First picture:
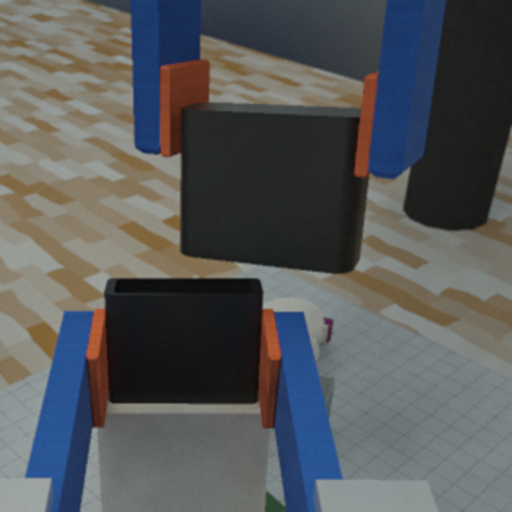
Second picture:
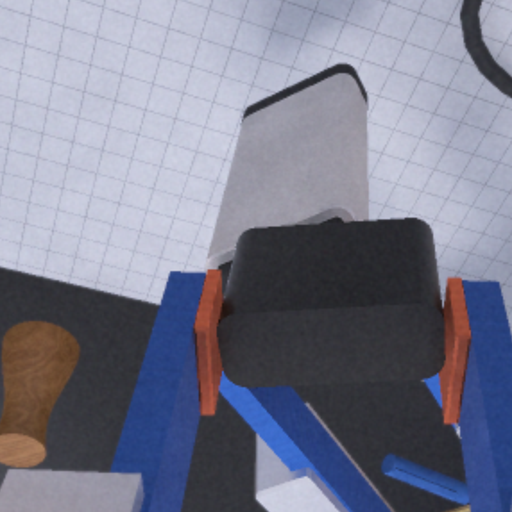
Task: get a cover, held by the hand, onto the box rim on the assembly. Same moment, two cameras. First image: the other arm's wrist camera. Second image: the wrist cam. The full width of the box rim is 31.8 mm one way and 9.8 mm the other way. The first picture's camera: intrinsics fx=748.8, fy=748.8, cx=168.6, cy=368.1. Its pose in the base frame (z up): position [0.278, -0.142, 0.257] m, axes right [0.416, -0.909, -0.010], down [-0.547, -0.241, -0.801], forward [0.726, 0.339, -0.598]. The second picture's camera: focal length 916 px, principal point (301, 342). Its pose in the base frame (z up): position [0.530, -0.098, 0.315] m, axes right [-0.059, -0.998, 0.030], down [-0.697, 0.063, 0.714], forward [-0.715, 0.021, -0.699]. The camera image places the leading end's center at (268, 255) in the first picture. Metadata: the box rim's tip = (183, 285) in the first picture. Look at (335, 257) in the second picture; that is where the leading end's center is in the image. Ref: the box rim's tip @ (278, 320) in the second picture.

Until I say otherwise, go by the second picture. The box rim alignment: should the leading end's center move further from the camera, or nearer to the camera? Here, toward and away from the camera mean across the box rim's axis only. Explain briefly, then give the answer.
The second picture: leading end at (335, 257), box rim at (278, 320)
The first picture: leading end at (268, 255), box rim at (183, 285)
Let g be the gap along the axis, d the offset away from the second picture's camera, and s the offset to the right in the second picture
s ≈ 10.2 mm
In the second picture it looks -13.4 mm out along the axis: 0.58 g + 0.82 d - 0.04 s = -13.4
In the first picture it looks 6.4 mm out along the axis: 0.94 g - 0.3 d - 0.18 s = 6.4
Solving: g = 3.0 mm, d = -18.0 mm
=> Further
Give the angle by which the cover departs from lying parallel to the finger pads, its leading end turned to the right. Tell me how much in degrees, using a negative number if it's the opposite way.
+1
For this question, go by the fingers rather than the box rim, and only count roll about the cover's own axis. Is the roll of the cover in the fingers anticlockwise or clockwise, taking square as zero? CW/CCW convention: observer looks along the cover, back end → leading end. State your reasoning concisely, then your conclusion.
Across its leading end, its midline runs from (239, 263) to (433, 251)
Square in the fingers, that would run from (238, 254) to (433, 260)
So it's rolled about 6° anticlockwise
=> Anticlockwise
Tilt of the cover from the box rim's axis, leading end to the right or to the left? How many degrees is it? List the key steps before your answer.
Leading end at (335, 257)
20 mm back along its center line: (332, 314)
If it were straight, that would be at (333, 316)
The difference has a component of 0.7 px to the left
At about 5.76 px/mm, that's 0.7 / 5.76 = 0.1 mm
Its back end leans asin(0.1 / 20) = 0° that way
=> 0 deg
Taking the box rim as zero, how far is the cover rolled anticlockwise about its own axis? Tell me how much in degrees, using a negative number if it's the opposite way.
-21
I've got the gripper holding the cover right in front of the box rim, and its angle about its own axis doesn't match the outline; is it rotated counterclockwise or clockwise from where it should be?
It's rotated 21° clockwise from where it should be.
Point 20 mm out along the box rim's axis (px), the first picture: (183, 187)
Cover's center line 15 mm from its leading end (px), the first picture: (272, 184)
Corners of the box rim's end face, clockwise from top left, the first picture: (107, 277), (260, 277), (264, 294), (103, 294)
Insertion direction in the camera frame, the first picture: [0.01, 0.90, 0.45]
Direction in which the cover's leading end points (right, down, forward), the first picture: [0.00, 0.90, 0.43]
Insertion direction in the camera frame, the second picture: [0.05, -0.59, 0.80]
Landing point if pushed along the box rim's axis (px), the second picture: (335, 249)
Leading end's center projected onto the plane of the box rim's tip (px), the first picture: (267, 269)
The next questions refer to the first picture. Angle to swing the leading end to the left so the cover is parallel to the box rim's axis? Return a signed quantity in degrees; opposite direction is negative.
0
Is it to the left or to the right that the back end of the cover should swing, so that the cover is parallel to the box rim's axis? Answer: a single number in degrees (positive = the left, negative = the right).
0
